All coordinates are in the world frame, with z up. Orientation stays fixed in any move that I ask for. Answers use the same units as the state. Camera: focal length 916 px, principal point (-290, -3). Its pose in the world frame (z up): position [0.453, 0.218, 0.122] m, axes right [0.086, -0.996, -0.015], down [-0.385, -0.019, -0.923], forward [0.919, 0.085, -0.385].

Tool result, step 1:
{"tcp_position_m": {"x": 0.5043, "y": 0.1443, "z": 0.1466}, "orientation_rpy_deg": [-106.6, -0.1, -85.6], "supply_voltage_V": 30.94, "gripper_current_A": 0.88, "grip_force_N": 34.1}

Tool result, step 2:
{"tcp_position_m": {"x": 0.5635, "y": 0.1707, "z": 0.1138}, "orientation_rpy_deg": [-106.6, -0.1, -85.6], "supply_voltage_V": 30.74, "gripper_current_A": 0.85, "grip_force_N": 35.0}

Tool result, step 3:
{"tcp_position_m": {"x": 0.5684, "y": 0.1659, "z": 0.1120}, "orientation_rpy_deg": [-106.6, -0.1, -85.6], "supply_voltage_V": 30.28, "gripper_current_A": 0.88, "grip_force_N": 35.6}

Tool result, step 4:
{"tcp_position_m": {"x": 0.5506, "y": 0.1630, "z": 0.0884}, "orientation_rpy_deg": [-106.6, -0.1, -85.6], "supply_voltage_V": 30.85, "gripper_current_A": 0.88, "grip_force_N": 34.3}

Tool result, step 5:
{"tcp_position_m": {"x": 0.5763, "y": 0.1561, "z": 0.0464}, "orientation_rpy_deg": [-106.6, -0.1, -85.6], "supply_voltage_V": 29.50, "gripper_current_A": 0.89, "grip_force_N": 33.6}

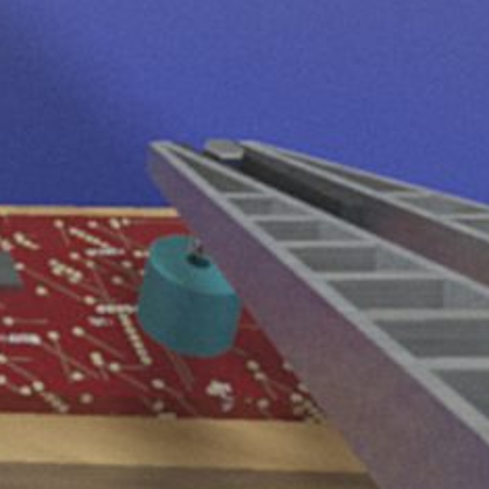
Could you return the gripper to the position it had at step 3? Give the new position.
{"x": 0.5684, "y": 0.1659, "z": 0.1120}

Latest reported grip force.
33.6 N
